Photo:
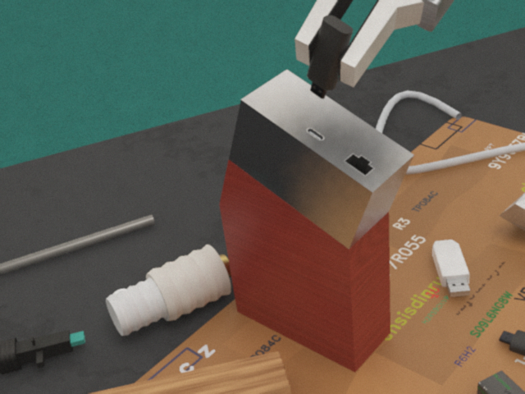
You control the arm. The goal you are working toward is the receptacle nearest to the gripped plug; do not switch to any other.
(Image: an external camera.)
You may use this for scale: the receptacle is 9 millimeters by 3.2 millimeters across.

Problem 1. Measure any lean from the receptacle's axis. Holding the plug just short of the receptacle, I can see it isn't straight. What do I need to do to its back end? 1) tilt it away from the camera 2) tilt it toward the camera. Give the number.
2

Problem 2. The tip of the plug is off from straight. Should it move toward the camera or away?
away

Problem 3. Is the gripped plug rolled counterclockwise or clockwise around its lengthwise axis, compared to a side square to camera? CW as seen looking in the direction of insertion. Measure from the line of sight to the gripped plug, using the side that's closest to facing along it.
clockwise

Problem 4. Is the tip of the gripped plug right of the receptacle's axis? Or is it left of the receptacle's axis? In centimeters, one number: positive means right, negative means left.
-0.5

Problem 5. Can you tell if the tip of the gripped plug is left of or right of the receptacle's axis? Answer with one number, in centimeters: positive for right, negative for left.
-0.5

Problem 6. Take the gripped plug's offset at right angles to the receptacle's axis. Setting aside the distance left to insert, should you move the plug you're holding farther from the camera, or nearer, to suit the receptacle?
Farther

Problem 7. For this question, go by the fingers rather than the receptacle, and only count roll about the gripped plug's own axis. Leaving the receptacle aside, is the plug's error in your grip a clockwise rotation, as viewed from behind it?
Yes

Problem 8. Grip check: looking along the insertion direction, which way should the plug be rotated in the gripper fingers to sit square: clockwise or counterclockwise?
Counterclockwise
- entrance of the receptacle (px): [315, 134]
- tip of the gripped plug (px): [317, 94]
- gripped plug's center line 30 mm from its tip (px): [333, 39]
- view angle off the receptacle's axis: 48°
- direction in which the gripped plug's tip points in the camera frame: [-0.19, 0.70, 0.69]
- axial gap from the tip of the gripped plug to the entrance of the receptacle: 2.5 cm
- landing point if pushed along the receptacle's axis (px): [305, 133]
